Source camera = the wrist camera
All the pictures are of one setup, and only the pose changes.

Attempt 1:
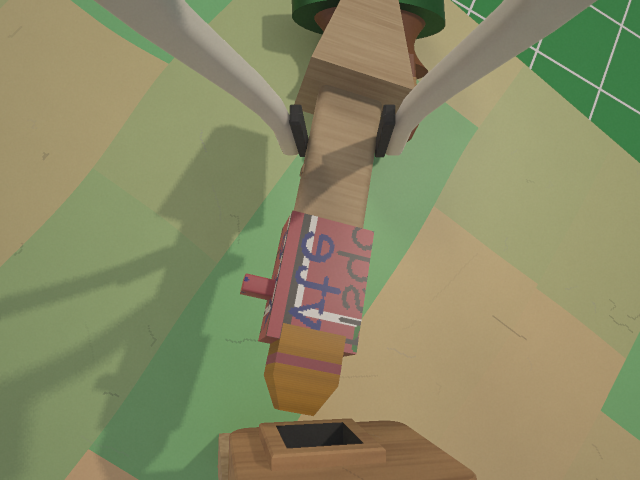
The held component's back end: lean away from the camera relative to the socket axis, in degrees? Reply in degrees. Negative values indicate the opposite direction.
13.2

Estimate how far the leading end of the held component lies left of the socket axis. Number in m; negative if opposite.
0.0048

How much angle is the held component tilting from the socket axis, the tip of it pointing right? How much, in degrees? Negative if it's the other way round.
-9.4

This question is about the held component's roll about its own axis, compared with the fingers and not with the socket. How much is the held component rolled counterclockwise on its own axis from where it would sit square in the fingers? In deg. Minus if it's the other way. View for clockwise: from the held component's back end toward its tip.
16.6
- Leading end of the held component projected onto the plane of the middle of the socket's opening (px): [292, 435]

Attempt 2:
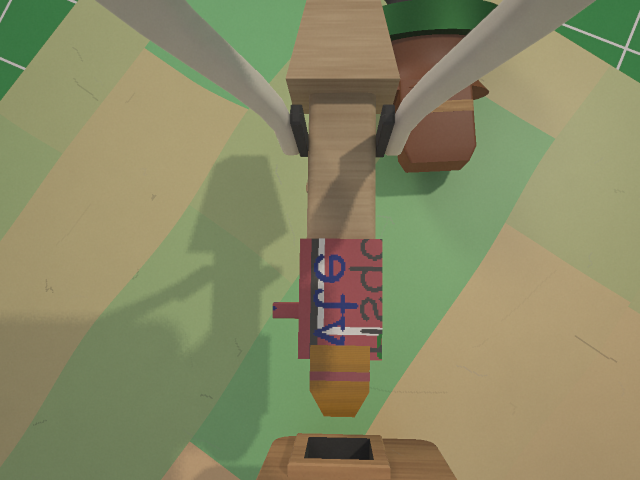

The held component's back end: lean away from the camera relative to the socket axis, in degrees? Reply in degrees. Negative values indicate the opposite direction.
0.0

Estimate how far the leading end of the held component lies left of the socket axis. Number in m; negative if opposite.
0.0000

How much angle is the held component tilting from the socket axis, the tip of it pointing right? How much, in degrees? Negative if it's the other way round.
0.0

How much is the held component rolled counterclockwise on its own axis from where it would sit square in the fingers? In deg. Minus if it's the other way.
0.0
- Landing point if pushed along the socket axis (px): [338, 447]

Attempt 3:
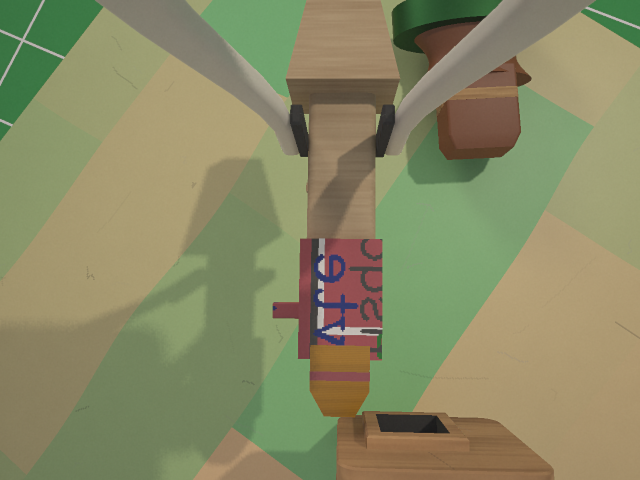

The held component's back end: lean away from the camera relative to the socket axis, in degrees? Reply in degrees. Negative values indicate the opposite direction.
0.0

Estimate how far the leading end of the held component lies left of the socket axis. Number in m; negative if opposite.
0.0158

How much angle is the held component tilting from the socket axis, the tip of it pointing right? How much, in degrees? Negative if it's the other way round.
0.0

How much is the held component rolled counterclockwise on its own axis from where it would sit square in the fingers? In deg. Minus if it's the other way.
0.0
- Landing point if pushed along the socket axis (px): [339, 422]

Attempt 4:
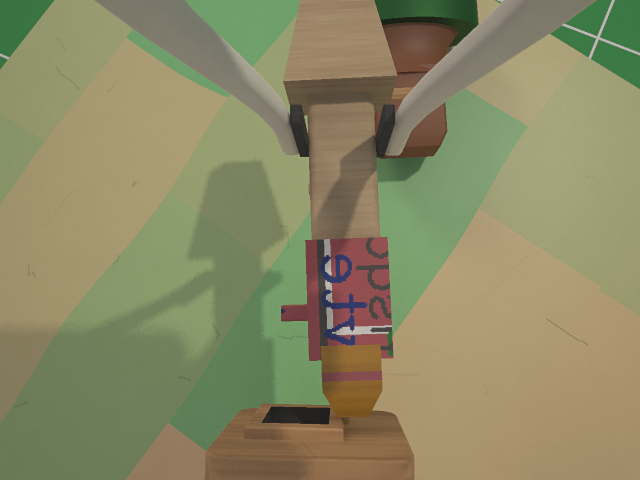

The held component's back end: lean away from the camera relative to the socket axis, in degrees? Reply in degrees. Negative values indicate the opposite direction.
0.2

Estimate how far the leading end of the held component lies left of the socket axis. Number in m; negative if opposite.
-0.0123

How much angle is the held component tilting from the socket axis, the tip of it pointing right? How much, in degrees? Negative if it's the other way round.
2.8

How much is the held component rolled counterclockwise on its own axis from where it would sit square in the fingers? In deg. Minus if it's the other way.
0.0
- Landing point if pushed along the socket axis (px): [352, 419]

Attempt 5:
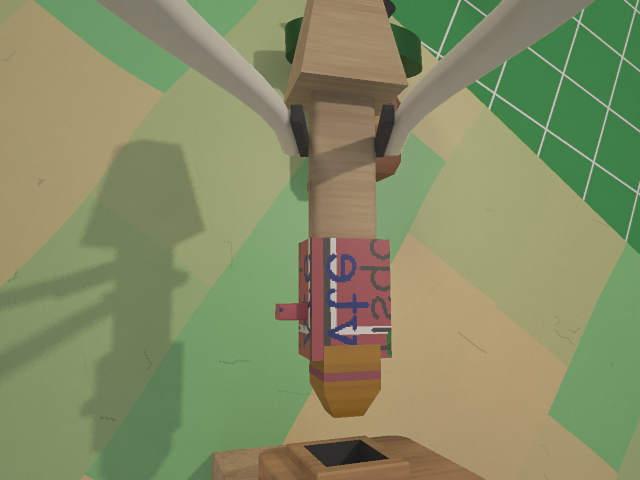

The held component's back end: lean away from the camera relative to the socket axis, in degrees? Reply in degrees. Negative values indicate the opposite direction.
-0.3

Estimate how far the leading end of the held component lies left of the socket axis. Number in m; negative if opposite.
0.0002

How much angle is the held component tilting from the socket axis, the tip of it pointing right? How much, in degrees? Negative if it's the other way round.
0.7

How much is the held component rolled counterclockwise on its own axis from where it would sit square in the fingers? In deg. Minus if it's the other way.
17.8
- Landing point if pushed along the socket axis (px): [343, 452]

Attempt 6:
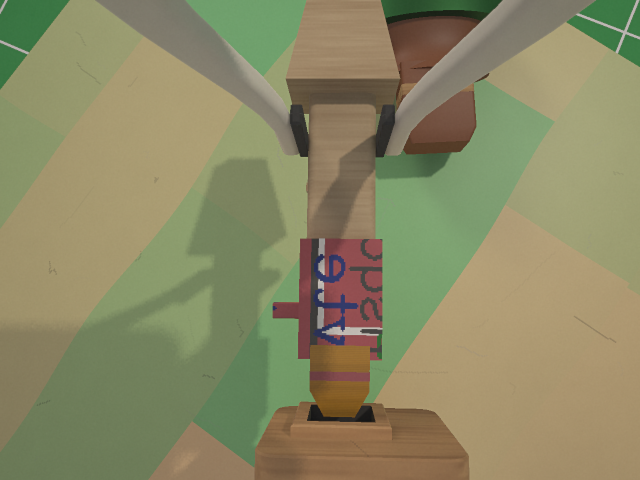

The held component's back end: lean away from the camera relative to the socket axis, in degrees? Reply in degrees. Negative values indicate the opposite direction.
0.0

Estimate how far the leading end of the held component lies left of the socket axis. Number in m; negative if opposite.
0.0004

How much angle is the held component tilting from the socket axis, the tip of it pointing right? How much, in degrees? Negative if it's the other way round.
0.0

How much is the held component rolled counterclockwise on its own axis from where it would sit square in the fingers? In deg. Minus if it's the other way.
0.0
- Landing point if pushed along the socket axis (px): [339, 413]

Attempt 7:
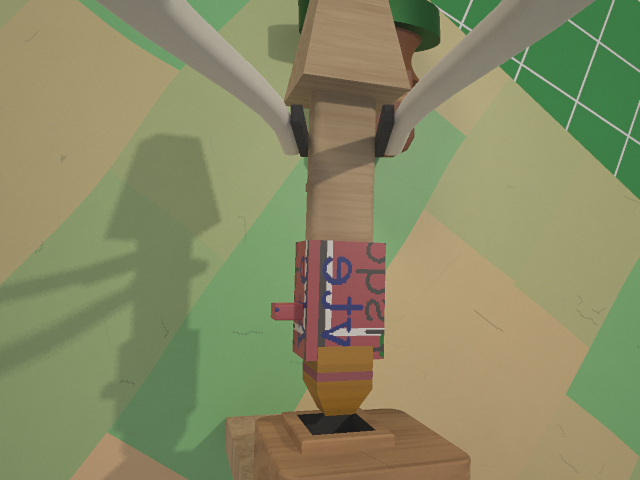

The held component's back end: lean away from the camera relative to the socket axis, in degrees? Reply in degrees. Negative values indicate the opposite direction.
0.1

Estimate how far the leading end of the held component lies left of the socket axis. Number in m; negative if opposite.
-0.0001

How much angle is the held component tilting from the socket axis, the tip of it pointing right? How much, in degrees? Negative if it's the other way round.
0.0

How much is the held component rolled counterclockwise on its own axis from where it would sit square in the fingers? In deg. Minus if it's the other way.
18.7
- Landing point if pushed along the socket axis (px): [334, 422]

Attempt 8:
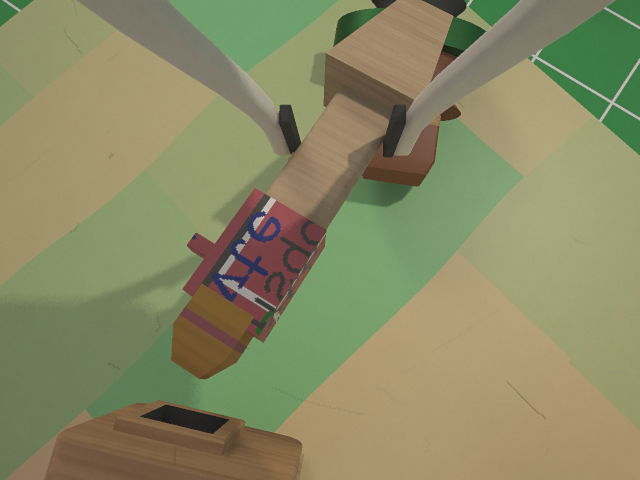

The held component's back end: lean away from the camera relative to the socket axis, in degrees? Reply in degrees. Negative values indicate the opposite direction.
2.6

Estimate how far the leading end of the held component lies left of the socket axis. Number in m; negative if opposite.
0.0021

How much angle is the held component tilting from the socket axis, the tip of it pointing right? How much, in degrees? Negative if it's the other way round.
-20.4

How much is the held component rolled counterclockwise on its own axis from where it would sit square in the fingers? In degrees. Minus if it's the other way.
3.6
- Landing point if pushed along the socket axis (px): [176, 418]
